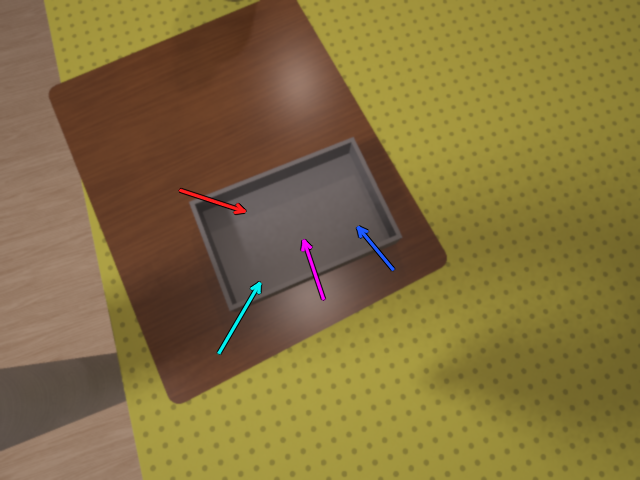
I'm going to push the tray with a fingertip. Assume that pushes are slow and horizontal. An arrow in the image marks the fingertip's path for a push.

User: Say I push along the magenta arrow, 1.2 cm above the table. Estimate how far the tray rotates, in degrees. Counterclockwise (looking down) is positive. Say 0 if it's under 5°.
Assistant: 0
